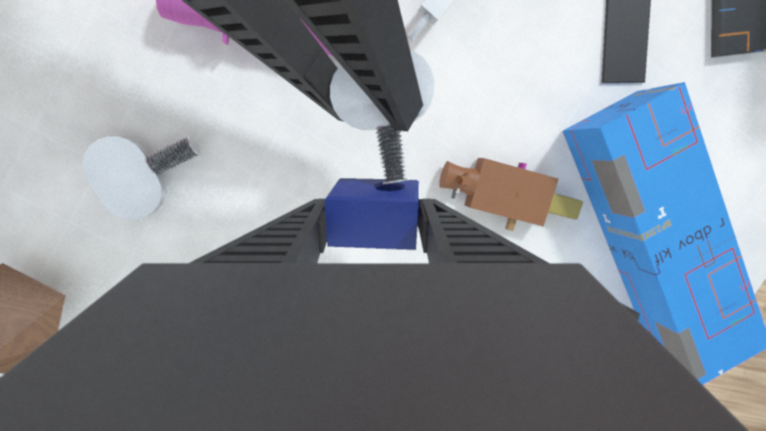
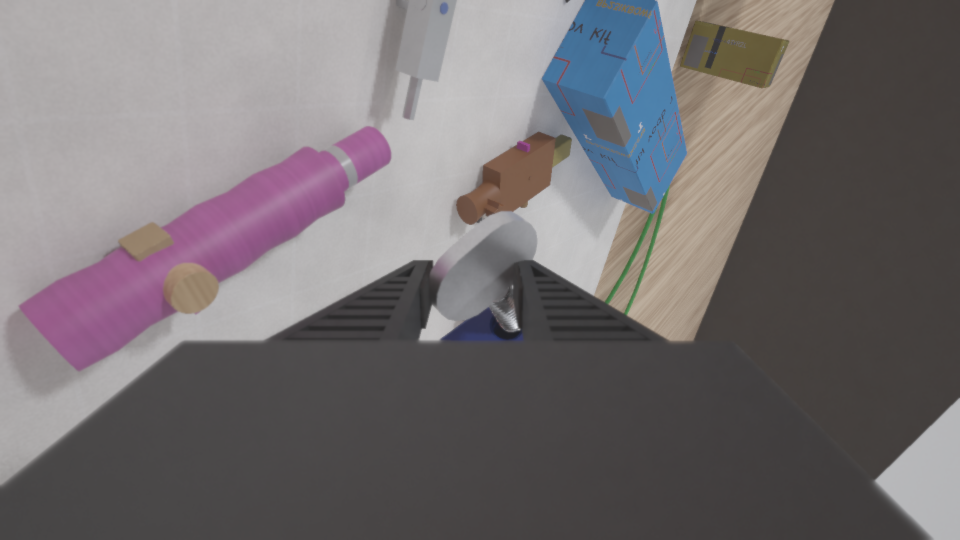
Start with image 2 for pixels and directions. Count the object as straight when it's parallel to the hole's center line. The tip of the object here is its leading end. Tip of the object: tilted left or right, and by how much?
Right by 18°

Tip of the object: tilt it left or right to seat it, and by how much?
Left by 18°

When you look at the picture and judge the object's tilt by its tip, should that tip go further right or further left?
The tip should go further left.

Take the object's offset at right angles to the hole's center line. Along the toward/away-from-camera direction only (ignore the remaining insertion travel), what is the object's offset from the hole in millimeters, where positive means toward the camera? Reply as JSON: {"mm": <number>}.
{"mm": -1}

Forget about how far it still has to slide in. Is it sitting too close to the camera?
No

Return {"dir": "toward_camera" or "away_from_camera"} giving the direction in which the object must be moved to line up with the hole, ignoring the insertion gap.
{"dir": "toward_camera"}

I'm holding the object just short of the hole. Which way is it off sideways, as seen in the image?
Right.

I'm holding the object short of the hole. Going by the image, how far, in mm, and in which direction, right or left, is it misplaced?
2 mm, right

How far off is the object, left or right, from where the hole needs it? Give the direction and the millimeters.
2 mm right

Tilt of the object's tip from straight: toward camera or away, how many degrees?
Toward, 5°

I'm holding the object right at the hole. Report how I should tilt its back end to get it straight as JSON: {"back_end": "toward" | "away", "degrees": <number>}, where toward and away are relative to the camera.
{"back_end": "toward", "degrees": 5}

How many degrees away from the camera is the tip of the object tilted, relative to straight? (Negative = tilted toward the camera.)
-5°
